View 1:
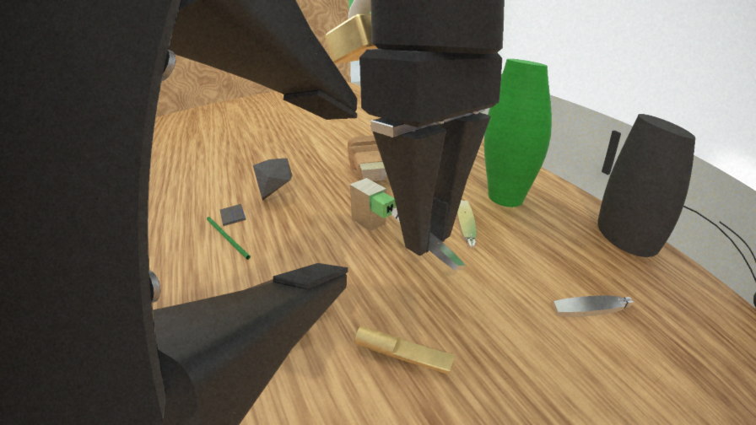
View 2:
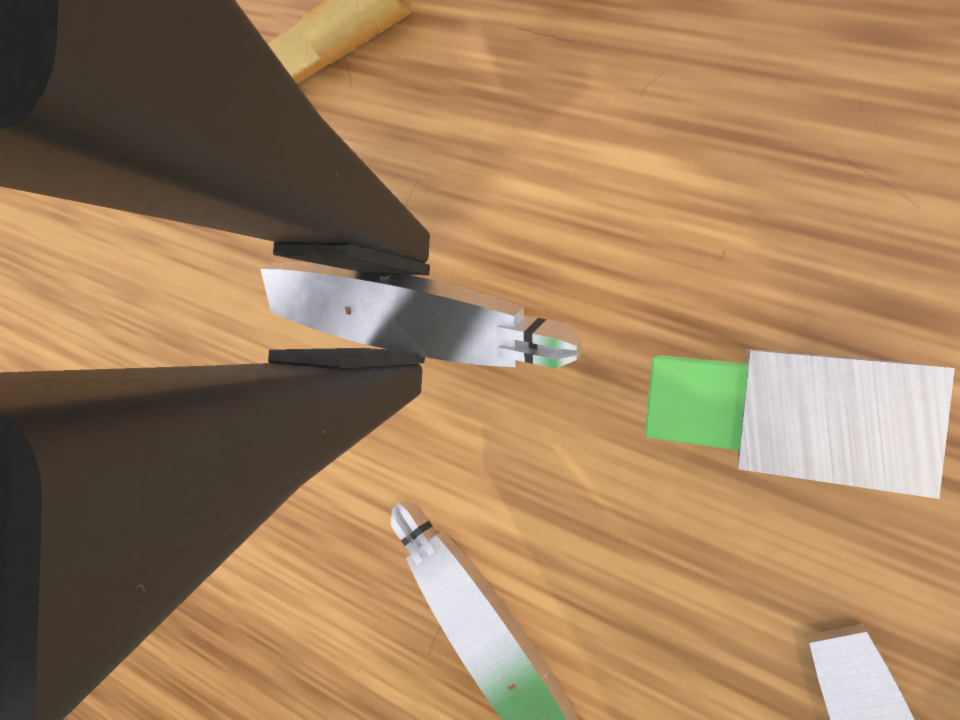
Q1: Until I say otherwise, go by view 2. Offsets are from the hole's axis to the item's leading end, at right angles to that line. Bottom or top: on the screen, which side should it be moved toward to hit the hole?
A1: bottom

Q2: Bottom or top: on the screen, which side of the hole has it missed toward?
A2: top

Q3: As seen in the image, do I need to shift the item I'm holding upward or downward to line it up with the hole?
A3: downward

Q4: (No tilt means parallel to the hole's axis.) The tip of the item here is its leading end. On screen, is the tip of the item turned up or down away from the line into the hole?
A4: down

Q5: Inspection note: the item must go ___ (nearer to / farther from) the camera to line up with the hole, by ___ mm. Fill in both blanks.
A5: Farther from, 8.1 mm

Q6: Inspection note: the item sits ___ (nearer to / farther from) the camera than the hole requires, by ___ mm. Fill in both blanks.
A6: Nearer to, 8.1 mm

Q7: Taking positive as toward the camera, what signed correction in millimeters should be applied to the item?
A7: -8.1 mm

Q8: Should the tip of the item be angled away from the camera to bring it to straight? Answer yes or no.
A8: yes

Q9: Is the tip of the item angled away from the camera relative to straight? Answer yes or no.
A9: no
